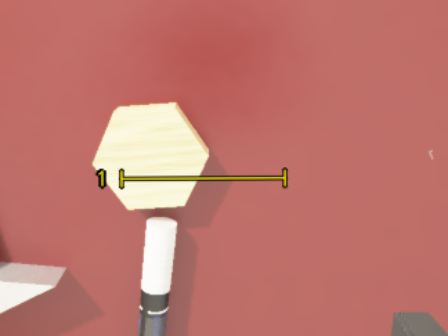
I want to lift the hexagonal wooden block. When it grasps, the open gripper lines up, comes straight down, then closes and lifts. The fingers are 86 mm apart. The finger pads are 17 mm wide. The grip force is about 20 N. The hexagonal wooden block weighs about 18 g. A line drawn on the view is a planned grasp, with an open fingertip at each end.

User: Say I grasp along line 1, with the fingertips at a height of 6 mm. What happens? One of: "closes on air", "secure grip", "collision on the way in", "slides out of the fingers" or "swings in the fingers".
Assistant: collision on the way in
